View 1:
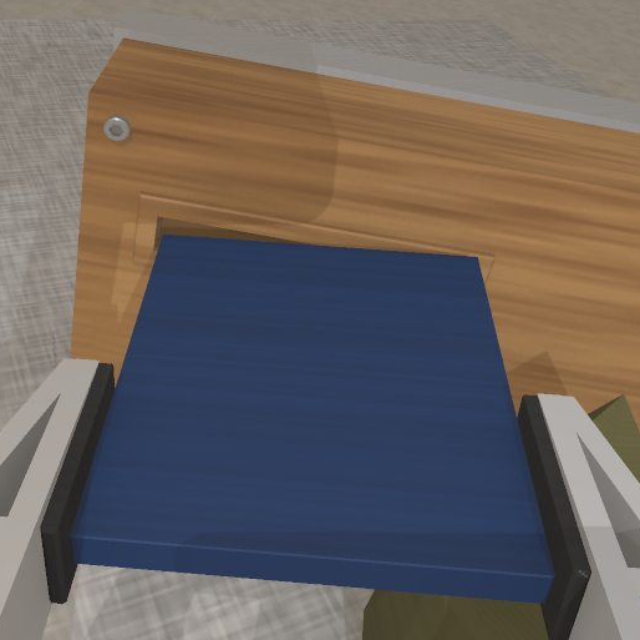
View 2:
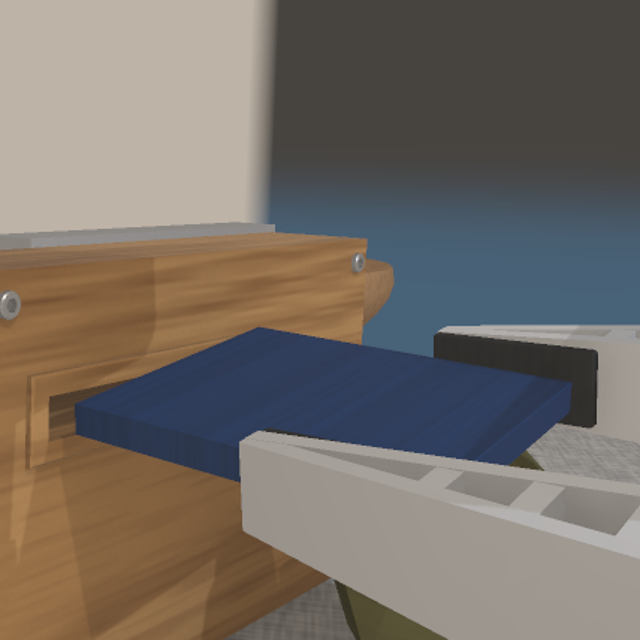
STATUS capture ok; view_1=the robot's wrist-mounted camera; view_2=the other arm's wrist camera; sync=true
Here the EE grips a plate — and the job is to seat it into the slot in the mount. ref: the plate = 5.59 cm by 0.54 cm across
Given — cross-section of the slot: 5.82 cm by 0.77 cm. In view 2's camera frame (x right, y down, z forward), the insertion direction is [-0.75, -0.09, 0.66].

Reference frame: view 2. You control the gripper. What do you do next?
Turn the plate 7° clockwise, as seen from its rear end. Shift the plate 4.0 mm down in the image. Then guide it straight in.
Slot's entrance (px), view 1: (310, 261)
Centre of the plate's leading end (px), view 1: (318, 256)
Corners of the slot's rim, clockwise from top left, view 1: (157, 216), (469, 272), (457, 304), (153, 250)
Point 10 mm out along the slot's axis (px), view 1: (309, 294)
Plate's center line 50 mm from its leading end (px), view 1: (311, 495)
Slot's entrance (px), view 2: (155, 393)
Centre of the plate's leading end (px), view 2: (175, 375)
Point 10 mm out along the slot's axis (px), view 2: (200, 402)
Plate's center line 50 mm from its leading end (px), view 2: (441, 434)
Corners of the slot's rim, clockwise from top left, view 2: (49, 396), (242, 354), (240, 390), (48, 442)
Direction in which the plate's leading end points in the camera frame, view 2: [-0.75, -0.12, 0.65]
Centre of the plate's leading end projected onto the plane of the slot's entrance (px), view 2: (158, 371)
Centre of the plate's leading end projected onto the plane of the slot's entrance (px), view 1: (318, 244)
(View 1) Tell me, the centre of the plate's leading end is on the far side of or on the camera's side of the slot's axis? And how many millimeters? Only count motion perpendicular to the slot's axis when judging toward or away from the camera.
Camera's side, 3.8 mm
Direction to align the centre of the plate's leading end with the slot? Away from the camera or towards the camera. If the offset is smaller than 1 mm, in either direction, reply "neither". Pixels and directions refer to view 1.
Away
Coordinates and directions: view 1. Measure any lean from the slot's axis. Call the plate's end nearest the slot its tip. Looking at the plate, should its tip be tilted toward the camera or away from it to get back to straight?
away
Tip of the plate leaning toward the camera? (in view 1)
Yes
